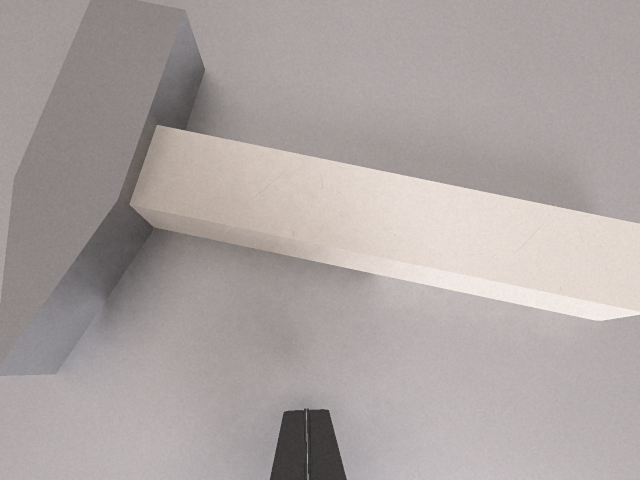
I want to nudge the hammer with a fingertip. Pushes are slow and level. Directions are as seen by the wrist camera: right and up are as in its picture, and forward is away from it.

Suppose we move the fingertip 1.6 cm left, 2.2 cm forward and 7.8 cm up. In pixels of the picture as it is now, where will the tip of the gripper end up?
(263, 166)

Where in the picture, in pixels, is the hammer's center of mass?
(133, 159)

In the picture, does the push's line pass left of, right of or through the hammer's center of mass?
Right of it

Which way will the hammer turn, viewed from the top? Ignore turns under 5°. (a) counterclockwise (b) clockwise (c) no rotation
a

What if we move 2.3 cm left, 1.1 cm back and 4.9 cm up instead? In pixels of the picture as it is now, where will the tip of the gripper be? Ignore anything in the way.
(221, 252)
